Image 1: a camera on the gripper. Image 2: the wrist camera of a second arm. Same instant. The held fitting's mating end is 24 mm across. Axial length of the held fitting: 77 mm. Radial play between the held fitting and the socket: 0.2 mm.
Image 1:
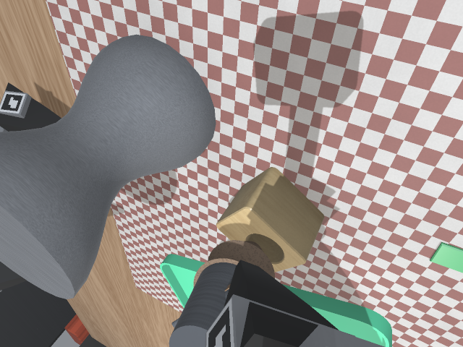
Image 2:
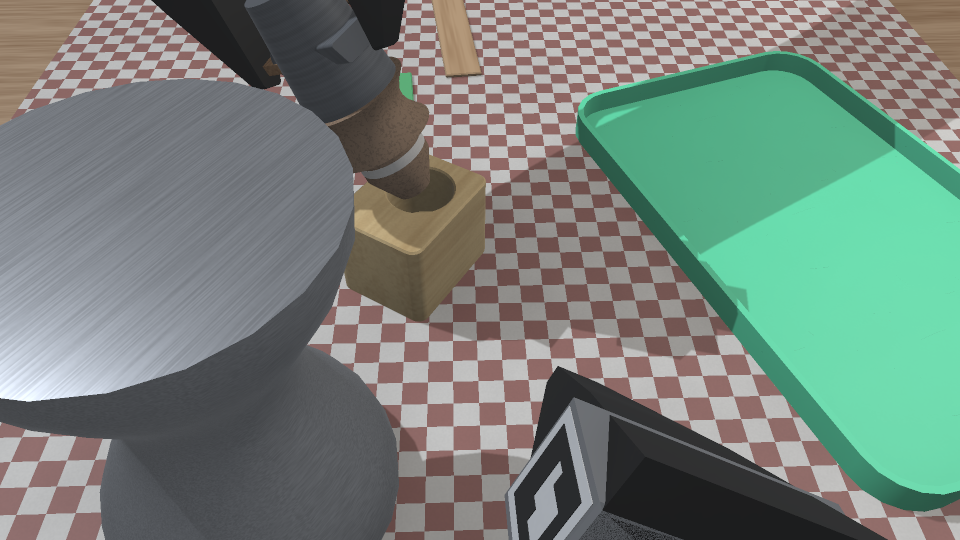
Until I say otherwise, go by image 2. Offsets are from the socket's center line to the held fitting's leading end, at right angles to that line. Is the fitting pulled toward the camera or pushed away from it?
pulled
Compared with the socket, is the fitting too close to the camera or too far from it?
Too close
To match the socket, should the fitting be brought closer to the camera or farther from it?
Farther
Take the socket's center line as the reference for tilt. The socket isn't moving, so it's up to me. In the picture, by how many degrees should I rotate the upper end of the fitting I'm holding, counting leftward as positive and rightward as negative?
-25.1°
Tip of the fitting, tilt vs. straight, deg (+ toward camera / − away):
8.5°
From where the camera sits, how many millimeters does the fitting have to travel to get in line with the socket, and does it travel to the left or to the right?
2.2 mm, to the right
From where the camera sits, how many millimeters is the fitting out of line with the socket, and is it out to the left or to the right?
2.2 mm, to the left
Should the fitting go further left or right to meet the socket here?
right
